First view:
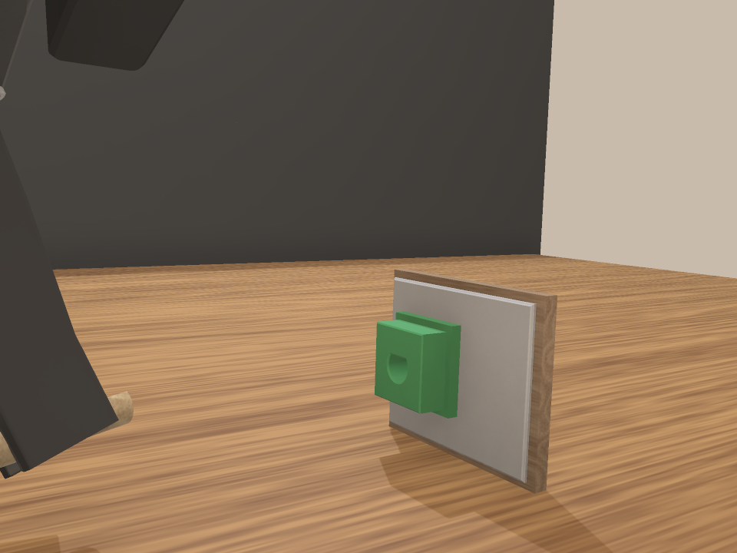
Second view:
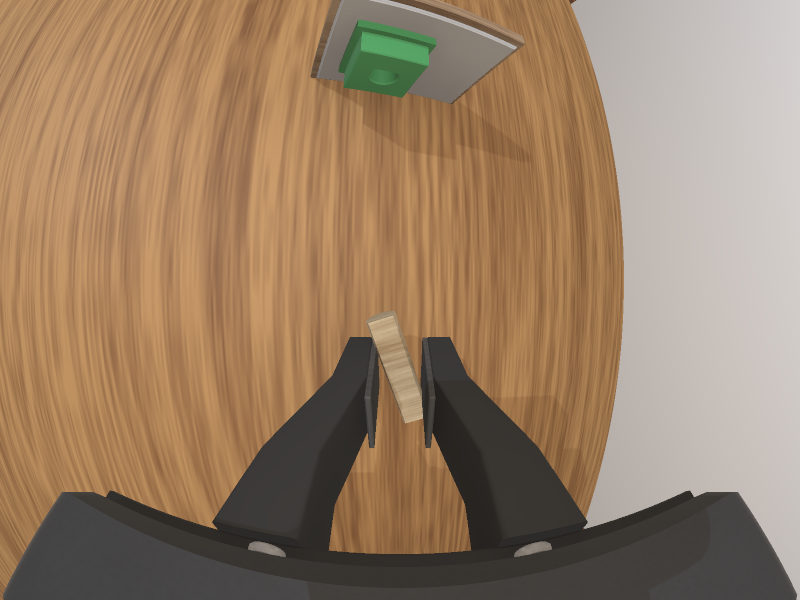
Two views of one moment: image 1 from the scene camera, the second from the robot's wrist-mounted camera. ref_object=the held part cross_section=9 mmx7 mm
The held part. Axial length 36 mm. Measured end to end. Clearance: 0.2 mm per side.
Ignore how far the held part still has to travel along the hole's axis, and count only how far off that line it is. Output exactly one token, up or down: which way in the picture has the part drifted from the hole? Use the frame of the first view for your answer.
down
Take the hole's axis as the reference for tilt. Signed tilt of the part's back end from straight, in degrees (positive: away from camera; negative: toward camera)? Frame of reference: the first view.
-19°
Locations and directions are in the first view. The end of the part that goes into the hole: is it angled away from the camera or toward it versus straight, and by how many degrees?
Away from the camera, 19°
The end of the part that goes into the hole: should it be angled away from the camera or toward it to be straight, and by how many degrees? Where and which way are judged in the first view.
Toward the camera, 19°
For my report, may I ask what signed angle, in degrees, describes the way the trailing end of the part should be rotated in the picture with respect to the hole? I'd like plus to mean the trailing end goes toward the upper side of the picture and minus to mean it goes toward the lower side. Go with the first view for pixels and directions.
+9°
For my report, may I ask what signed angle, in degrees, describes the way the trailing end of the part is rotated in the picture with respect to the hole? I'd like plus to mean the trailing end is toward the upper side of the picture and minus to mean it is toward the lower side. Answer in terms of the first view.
-9°
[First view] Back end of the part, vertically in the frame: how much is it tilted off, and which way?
9°, down
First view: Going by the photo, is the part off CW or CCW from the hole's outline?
It's off 22° CCW.
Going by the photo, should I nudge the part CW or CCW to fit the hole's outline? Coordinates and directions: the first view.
Nudge it 22° CW.
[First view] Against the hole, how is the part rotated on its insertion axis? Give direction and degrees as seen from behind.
Anticlockwise 22°
